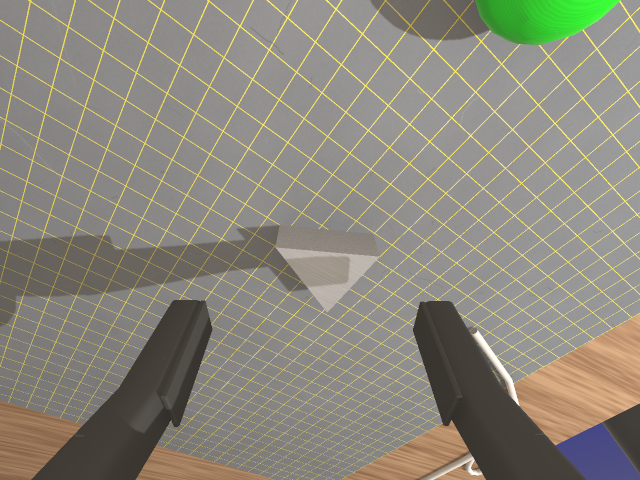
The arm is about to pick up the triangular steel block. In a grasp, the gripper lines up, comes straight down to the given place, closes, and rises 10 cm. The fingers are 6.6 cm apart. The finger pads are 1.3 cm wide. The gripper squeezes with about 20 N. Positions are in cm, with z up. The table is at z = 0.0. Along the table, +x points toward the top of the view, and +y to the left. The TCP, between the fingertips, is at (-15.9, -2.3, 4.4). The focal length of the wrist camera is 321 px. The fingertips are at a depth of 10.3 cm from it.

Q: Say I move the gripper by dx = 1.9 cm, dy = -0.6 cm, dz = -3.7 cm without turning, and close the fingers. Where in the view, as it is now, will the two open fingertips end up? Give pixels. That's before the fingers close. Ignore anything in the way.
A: (242, 206) and (414, 208)

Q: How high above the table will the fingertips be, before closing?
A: 0.7 cm

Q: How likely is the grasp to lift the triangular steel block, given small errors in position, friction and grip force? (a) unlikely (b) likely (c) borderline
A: a

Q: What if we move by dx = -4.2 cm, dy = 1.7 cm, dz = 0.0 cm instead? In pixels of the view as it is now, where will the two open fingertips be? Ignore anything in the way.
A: (186, 391) and (355, 391)
